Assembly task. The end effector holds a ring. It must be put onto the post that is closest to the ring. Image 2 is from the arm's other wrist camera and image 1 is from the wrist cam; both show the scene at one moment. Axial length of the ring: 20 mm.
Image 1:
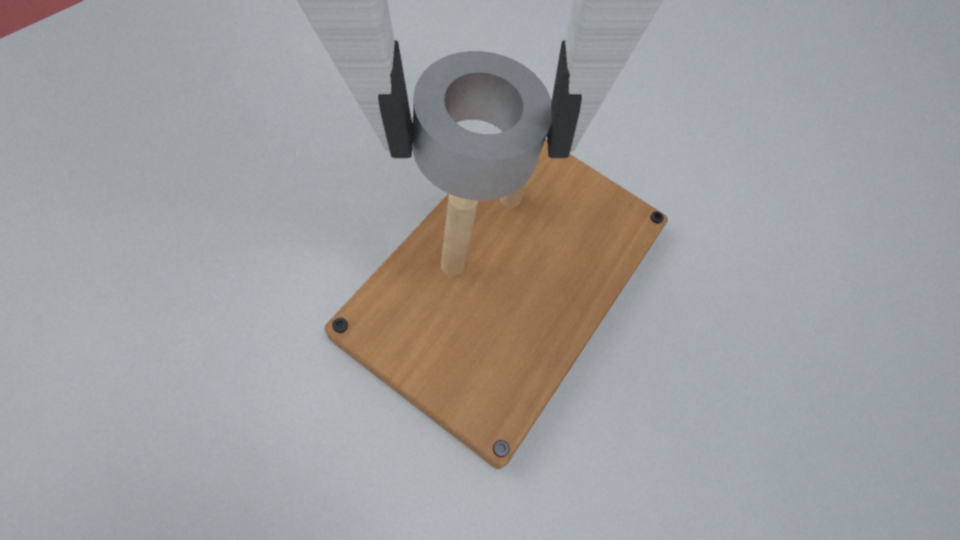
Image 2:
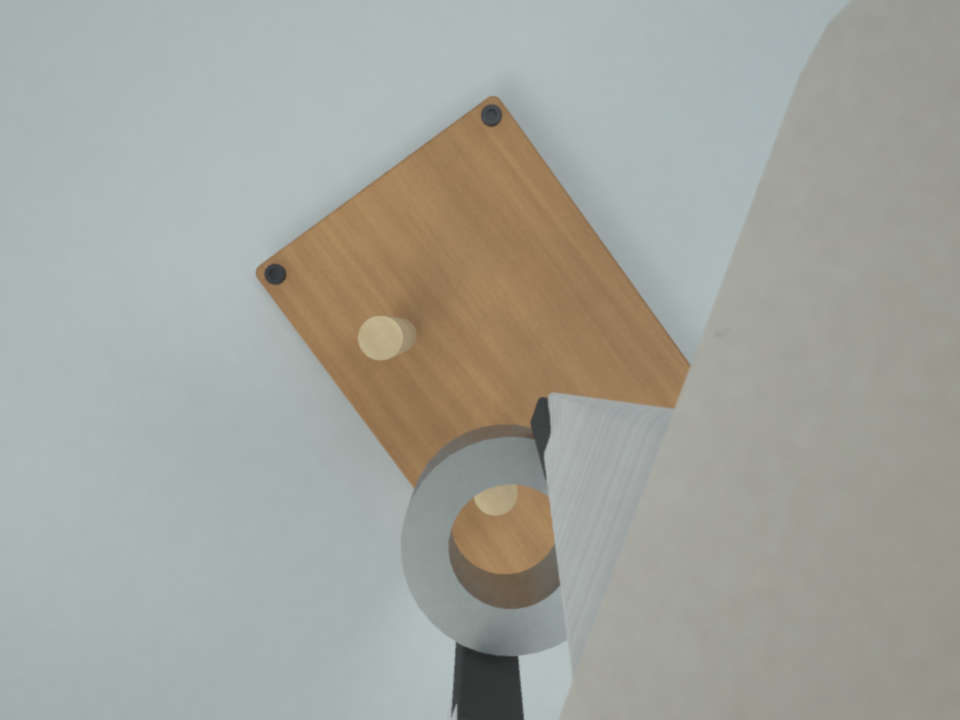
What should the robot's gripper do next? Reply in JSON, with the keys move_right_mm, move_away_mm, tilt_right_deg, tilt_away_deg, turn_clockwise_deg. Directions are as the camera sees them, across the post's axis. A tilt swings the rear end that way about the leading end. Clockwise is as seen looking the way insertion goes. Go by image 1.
{"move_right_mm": -1.2, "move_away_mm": 0.2, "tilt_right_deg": -1, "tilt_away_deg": -1, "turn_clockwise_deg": 0}
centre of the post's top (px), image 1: (463, 197)
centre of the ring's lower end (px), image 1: (475, 147)
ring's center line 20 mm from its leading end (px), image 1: (484, 102)
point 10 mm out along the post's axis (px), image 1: (466, 181)
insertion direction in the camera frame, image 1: [-0.12, 0.43, 0.90]
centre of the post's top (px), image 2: (495, 493)
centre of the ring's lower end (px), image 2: (505, 520)
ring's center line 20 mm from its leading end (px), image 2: (511, 546)
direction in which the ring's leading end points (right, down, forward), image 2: [-0.02, -0.03, 1.00]
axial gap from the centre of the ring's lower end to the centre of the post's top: 29.1 mm
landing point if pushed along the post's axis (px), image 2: (498, 489)
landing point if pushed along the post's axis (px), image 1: (466, 198)

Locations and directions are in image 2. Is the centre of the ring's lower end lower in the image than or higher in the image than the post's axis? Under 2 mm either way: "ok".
ok

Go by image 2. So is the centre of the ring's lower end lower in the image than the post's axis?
no
